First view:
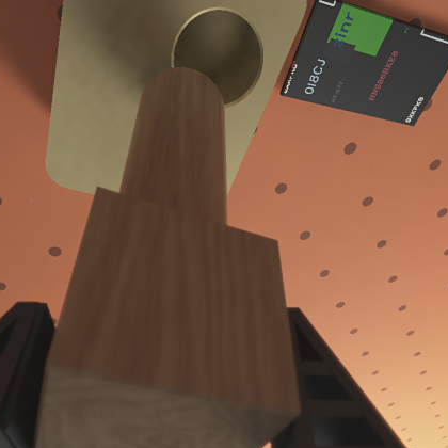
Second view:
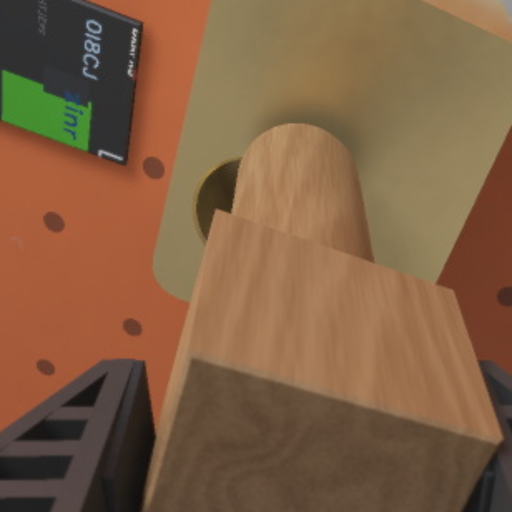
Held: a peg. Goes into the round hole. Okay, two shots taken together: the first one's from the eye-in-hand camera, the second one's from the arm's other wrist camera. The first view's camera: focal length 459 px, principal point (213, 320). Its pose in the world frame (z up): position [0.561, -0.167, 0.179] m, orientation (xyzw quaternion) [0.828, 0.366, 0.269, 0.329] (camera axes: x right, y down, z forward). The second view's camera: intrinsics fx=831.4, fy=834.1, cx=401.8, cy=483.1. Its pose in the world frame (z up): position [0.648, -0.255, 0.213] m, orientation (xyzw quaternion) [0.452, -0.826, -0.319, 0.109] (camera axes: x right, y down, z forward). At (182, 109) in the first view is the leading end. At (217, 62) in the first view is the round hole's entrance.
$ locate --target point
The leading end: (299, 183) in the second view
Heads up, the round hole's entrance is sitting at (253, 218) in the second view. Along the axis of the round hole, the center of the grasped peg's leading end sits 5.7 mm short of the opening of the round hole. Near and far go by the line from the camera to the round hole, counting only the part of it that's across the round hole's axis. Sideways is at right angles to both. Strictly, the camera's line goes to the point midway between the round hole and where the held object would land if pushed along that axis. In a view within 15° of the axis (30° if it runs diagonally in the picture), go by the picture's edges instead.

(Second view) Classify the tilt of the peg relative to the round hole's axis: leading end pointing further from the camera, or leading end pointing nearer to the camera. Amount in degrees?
Further, 5°
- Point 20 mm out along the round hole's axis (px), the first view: (226, 89)
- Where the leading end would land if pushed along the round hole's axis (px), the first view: (181, 101)
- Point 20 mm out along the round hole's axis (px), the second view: (238, 261)
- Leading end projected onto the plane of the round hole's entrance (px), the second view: (302, 173)
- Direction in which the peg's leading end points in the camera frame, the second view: [-0.10, -0.62, 0.78]
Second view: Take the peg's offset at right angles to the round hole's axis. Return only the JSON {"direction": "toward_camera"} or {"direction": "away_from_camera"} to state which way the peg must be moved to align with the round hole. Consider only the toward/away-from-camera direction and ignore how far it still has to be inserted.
{"direction": "away_from_camera"}
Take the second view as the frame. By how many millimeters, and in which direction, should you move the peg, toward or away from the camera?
13.5 mm away from the camera
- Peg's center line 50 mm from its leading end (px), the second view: (300, 293)
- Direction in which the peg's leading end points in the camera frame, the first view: [0.00, -0.77, 0.64]
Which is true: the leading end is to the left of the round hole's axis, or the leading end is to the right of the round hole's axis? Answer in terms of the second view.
Right
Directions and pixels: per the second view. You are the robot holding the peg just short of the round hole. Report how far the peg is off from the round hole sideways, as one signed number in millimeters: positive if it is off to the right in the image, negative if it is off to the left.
+6.6 mm
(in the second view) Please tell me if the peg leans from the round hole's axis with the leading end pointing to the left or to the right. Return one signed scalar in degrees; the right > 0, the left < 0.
-5
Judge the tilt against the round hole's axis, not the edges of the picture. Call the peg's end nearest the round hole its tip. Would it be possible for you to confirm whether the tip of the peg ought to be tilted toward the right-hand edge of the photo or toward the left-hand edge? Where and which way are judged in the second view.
It ought to be tilted toward the right-hand edge.
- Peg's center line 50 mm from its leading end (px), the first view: (172, 215)
